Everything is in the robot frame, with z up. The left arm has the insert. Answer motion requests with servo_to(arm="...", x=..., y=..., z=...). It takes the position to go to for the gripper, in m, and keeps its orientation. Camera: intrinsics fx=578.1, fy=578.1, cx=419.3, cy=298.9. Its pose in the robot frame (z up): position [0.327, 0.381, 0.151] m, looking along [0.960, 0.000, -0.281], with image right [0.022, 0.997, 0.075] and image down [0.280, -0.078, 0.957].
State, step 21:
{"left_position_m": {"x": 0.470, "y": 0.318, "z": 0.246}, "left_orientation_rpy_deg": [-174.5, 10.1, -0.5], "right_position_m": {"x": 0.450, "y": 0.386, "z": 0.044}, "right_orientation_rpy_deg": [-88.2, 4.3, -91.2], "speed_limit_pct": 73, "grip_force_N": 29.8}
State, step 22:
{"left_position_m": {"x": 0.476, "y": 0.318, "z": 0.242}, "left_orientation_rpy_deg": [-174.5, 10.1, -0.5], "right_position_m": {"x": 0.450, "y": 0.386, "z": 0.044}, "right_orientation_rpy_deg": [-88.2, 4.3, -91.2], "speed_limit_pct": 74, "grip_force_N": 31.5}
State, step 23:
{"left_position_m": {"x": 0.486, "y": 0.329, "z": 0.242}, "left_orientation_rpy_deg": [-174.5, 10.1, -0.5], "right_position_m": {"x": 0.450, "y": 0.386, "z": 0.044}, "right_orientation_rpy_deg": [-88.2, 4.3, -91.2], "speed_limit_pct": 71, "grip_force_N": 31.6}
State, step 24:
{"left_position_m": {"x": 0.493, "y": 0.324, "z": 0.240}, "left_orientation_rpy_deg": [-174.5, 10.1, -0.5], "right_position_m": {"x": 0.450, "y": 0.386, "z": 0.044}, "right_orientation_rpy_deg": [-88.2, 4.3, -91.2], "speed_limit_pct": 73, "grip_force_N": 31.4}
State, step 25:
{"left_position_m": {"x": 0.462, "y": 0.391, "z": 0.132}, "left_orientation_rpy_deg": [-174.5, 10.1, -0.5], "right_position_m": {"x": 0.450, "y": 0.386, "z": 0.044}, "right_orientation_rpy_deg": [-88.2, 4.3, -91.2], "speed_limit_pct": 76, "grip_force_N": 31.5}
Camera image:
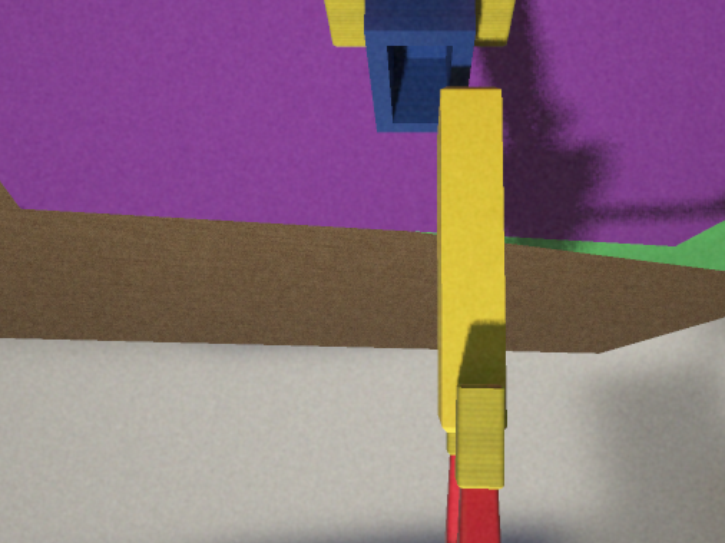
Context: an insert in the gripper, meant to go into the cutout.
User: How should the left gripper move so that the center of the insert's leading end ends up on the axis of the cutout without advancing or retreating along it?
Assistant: servo_to(arm="left", x=0.461, y=0.380, z=0.131)
